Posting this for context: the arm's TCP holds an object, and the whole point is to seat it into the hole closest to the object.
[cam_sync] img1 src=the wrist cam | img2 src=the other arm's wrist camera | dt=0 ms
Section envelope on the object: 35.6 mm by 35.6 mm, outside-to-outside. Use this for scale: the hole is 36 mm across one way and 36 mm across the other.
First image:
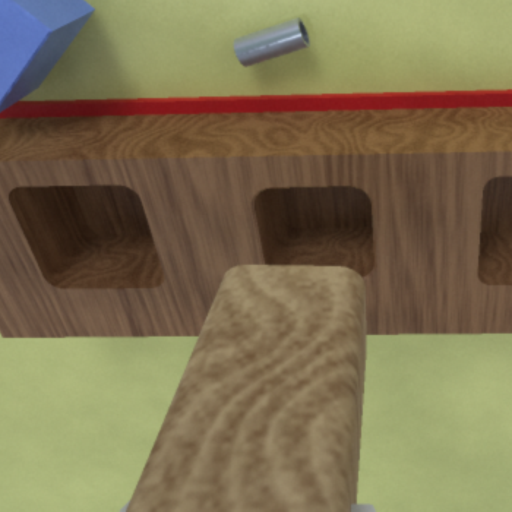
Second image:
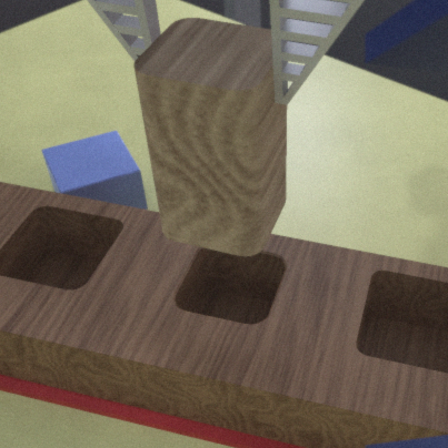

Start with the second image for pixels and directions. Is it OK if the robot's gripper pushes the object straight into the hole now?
Not yet. Roll the object 2.1 degrees anticlockwise, as seen from its tail end. Then guide it straight in.
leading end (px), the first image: [297, 318]
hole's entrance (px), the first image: [315, 236]
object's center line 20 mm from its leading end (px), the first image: [283, 384]
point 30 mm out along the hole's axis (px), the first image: [300, 305]
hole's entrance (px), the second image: [231, 280]
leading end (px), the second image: [226, 213]
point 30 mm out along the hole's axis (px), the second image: [227, 223]
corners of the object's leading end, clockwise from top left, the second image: [198, 173], [290, 192], [258, 260], [155, 236]
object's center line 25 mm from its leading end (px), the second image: [221, 154]
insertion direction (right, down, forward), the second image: [-0.03, 0.72, 0.70]
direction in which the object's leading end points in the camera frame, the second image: [-0.03, 0.72, 0.70]
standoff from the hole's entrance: 34.5 mm
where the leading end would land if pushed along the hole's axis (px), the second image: [231, 280]
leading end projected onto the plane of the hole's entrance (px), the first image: [315, 237]
